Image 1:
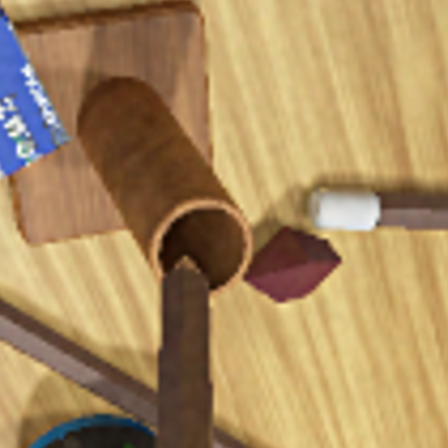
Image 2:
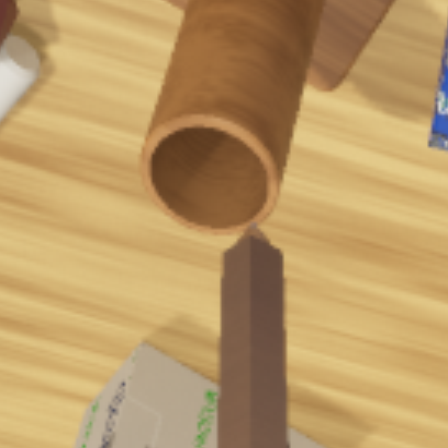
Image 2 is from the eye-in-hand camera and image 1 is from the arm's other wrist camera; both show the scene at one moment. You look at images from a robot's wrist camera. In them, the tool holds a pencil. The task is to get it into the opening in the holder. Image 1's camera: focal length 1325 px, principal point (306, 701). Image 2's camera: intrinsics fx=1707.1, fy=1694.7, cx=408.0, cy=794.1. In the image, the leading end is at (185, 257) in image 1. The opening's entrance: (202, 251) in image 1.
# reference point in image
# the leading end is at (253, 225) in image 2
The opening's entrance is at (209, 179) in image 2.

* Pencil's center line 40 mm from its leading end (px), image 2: (253, 385)
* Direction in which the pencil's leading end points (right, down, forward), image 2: [-0.07, -0.69, 0.72]
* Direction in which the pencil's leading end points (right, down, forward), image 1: [-0.07, -0.69, 0.72]
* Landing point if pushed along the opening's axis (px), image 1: (166, 226)
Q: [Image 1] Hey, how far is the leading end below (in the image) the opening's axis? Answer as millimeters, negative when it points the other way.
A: -6
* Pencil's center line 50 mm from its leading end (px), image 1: (185, 420)
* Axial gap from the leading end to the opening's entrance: 12 mm
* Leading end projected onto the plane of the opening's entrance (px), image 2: (267, 167)
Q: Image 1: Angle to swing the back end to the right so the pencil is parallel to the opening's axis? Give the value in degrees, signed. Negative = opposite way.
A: 16
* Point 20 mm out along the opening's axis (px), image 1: (237, 305)
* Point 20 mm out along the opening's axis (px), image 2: (182, 277)
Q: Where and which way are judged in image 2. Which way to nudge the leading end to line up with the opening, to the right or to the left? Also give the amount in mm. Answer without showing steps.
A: Left, 7 mm
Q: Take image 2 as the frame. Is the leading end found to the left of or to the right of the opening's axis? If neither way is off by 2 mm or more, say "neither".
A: Right
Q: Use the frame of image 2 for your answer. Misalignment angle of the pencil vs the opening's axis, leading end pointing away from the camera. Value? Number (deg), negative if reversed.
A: 15
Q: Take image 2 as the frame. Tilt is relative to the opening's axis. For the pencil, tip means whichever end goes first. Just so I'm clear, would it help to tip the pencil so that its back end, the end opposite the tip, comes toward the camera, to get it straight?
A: No
